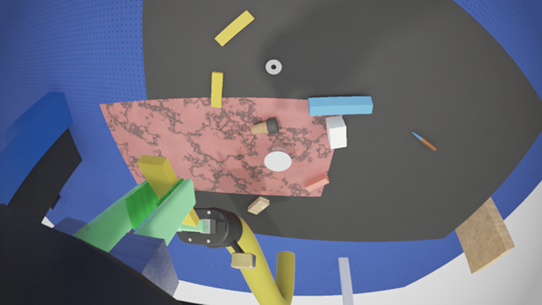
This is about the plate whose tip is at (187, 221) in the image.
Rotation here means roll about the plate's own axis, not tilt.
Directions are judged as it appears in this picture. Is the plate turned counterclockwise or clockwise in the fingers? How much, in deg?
clockwise, 6.7°
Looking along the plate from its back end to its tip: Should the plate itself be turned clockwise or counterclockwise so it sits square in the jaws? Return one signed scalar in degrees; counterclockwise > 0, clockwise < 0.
6.7
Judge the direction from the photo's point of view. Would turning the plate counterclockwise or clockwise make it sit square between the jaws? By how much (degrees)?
counterclockwise, 6.7°
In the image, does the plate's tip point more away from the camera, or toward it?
away
